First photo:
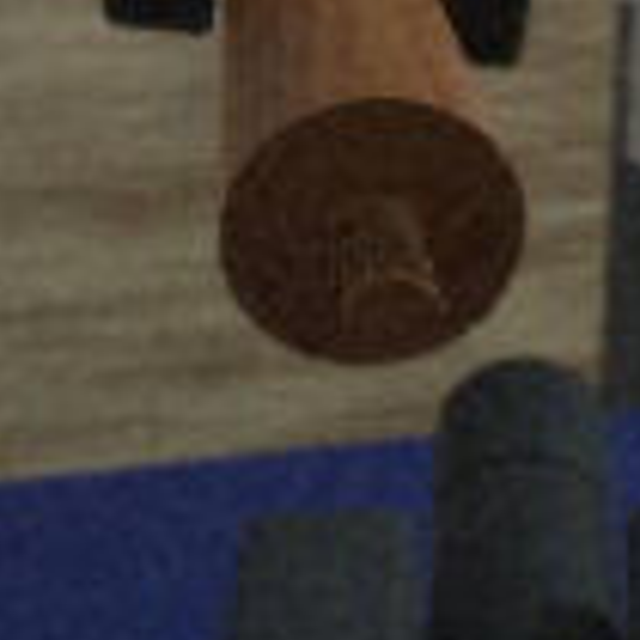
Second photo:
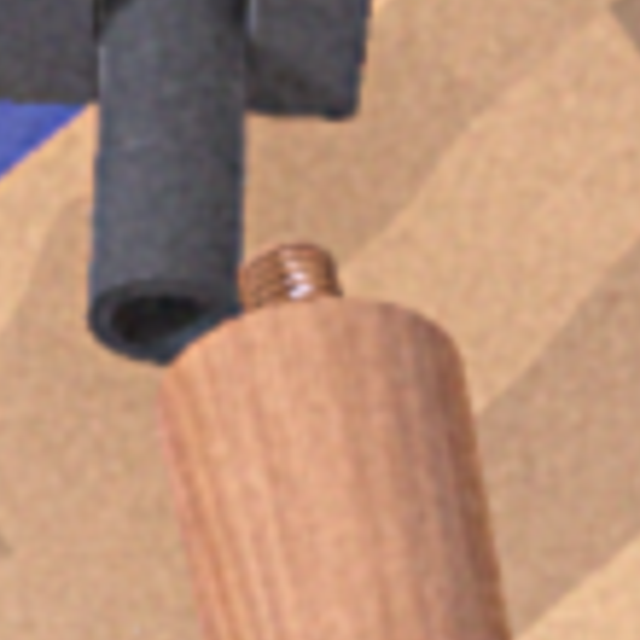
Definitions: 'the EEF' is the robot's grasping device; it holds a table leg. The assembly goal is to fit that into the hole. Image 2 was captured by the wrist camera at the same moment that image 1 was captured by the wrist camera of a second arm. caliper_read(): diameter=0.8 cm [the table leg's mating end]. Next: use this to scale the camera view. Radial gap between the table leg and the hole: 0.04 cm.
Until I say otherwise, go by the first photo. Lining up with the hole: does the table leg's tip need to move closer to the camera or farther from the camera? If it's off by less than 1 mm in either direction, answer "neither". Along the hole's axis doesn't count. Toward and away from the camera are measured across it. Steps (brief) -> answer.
The first photo: tip at (391, 321), hole at (522, 434)
The second photo: tip at (286, 270), hole at (165, 323)
Let g be the gap along the axis, d the offset away from the first photo's camera, and s the offset to the right in the first photo
s ≈ -9.9 mm
In the first photo it looks 8.3 mm out along the axis: 0.51 g - 0.86 d - 0.05 s = 8.3
In the second photo it looks -4.6 mm out along the axis: 0.83 g + 0.56 d + 0.04 s = -4.6
Solving: g = 0.8 mm, d = -8.6 mm
Final answer: farther
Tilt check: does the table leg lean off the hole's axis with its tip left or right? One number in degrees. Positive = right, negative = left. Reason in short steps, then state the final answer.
Tip at (391, 321)
50 mm back along its center line: (333, 32)
If it were straight, that would be at (416, 68)
The difference has a component of 83.1 px left
At about 10.98 px/mm, that's 83.1 / 10.98 = 7.6 mm
Its back end leans asin(7.6 / 50) = 9° that way, so its tip points right
Final answer: +9
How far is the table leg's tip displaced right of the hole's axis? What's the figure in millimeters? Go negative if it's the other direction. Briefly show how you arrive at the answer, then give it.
Tip at (391, 321), hole at (522, 434)
Gap along the axis ≈ 0.8 mm
Pushed straight in, it lands at (390, 325)
Its miss has a component of 136.2 px left
Scale that way ≈ 13.73 px/mm
Offset = 136.2 / 13.73 = 9.9 mm
Final answer: -9.9
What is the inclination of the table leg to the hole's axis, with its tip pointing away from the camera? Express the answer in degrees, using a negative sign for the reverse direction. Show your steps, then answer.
Tip at (391, 321)
50 mm back along its center line: (333, 32)
If it were straight, that would be at (416, 68)
The difference has a component of 36.0 px closer to the camera
At about 10.2 px/mm, that's 36.0 / 10.2 = 3.5 mm
Its back end leans asin(3.5 / 50) = 4° that way, so its tip points farther from the camera
Final answer: +4
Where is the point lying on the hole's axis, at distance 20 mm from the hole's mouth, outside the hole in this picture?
(521, 309)
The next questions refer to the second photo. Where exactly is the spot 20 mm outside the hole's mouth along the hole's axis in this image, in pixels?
(158, 536)
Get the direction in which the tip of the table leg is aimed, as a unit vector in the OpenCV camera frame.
[-0.21, -0.83, 0.52]
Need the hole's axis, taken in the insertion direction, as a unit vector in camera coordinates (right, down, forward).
[-0.05, -0.87, 0.48]
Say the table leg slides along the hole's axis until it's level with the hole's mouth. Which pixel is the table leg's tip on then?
(286, 263)
